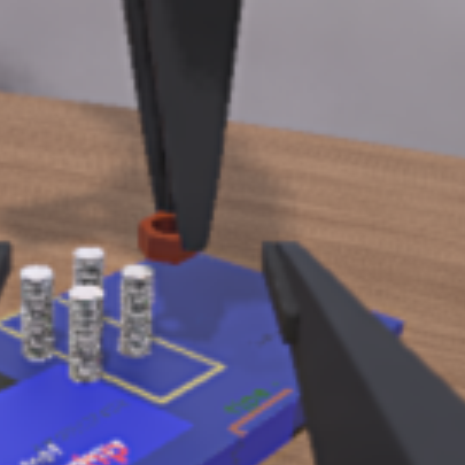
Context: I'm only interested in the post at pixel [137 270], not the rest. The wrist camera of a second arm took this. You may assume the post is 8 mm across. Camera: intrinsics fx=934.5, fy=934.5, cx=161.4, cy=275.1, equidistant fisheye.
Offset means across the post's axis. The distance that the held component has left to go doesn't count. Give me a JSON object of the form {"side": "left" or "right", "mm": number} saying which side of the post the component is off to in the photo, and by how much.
{"side": "right", "mm": 6.8}

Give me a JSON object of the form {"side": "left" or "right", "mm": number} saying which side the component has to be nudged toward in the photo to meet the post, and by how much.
{"side": "left", "mm": 6.8}

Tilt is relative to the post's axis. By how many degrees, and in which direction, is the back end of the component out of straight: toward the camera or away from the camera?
8°, toward the camera

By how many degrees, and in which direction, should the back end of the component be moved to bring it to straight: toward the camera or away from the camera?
8°, away from the camera
